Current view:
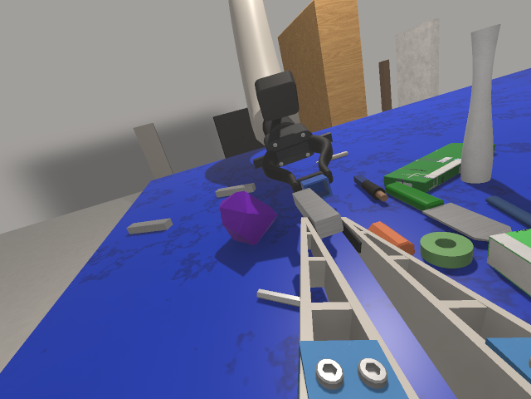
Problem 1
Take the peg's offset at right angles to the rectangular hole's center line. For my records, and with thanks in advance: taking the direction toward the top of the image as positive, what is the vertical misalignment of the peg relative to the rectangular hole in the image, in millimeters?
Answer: -4.7 mm
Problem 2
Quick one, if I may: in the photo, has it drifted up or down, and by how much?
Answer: Down, 4.7 mm
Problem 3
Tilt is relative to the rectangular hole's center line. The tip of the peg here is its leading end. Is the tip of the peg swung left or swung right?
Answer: It's swung left.
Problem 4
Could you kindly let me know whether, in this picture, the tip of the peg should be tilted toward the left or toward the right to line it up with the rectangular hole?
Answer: The tip should be tilted toward the right.
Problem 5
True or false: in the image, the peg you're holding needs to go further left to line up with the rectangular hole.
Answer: False
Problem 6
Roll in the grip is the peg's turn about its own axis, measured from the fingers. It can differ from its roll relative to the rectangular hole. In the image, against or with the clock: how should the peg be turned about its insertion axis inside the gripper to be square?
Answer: with the clock
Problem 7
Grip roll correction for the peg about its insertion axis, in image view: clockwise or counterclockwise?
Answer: clockwise
